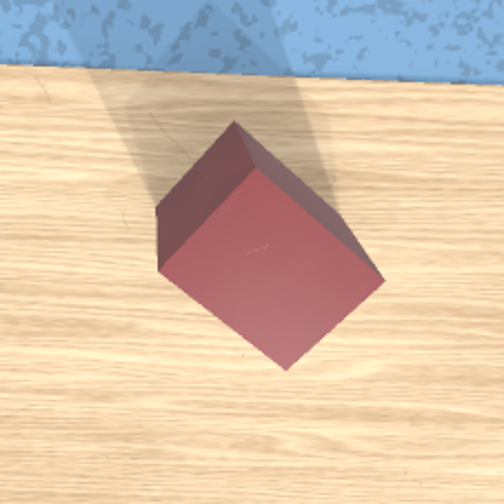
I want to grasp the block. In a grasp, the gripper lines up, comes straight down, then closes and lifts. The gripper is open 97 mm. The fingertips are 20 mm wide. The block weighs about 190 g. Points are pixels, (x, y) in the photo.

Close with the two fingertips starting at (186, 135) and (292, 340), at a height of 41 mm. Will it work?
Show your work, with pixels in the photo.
Way in: clear.
The fingers overlap it by 26 mm from their tips.
Width at the pads: 73 mm
Once gripped, the pads press on it about 10° from head-on.
Weight: about 190 g
Center of mass: (258, 240), 7 mm horizontally from the middle of where it's gripped
The pads can hold that.
Answer: Yes
